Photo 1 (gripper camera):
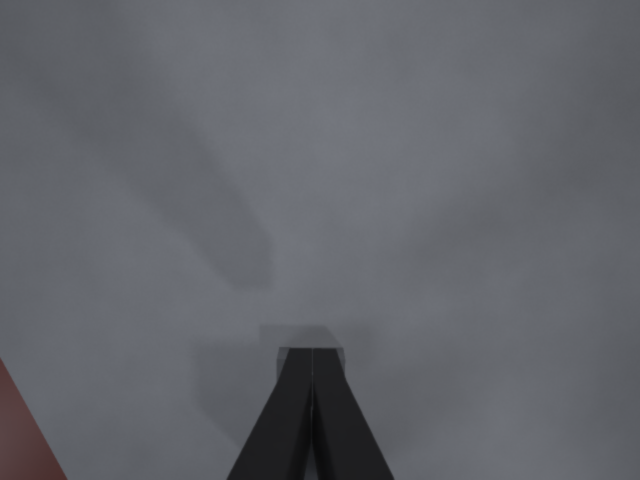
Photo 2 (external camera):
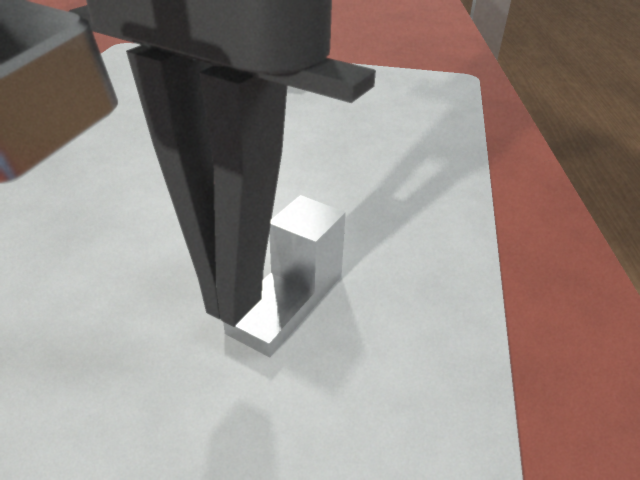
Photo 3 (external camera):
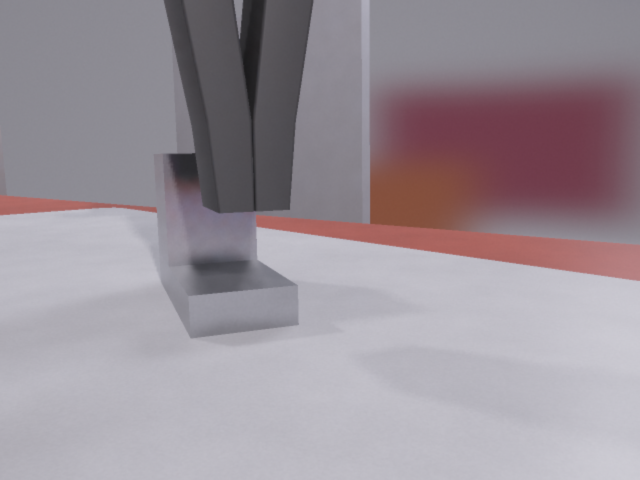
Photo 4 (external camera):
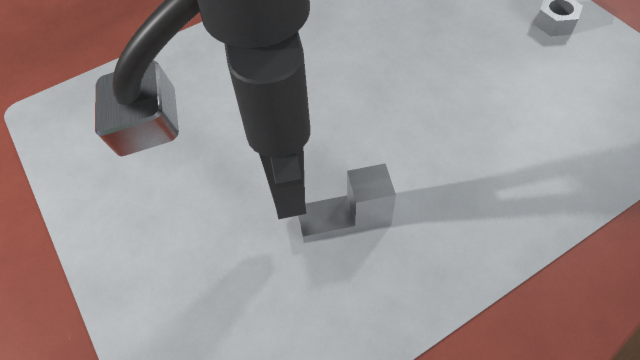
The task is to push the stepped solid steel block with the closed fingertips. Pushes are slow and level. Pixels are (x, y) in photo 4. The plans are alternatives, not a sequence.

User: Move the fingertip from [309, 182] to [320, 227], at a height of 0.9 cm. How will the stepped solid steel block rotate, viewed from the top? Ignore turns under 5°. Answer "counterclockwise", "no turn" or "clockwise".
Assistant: counterclockwise

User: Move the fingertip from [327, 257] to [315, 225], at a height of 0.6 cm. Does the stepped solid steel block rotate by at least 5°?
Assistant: Yes.

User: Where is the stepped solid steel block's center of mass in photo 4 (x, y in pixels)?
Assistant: [358, 203]
